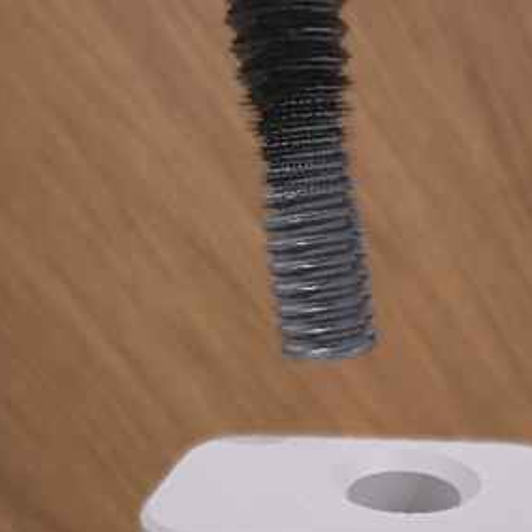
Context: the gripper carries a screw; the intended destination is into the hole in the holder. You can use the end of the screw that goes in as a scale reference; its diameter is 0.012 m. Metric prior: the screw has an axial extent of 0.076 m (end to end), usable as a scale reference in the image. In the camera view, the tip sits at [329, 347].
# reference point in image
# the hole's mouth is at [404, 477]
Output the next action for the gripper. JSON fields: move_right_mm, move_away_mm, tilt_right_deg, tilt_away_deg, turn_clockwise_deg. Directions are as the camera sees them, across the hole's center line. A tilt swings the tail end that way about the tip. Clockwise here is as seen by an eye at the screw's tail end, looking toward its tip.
{"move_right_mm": 8.8, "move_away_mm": -10.3, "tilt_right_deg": 7, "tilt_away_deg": 4, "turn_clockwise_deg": 0}
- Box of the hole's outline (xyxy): [346, 455, 462, 504]
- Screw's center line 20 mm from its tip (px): [305, 159]
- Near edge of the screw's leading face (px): [327, 362]
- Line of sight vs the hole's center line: 65 deg
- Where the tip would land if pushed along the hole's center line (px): [330, 442]
